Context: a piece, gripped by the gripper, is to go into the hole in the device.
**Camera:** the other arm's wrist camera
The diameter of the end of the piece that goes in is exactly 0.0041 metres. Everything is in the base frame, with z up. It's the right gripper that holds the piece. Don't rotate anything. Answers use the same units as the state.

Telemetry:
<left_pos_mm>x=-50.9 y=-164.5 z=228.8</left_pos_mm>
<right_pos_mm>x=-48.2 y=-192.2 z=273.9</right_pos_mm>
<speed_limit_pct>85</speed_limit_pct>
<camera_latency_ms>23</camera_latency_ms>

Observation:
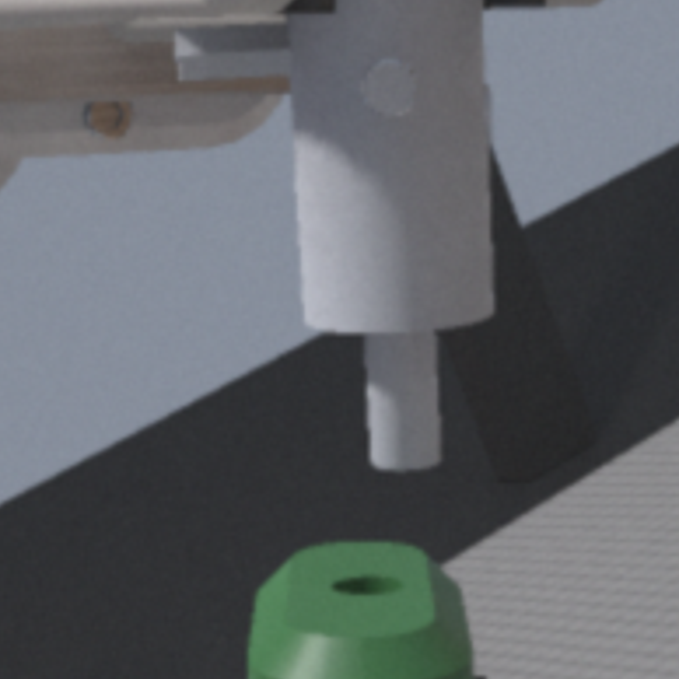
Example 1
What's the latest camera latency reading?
23 ms
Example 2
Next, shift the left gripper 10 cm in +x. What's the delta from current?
x=100.0 y=0.0 z=0.0
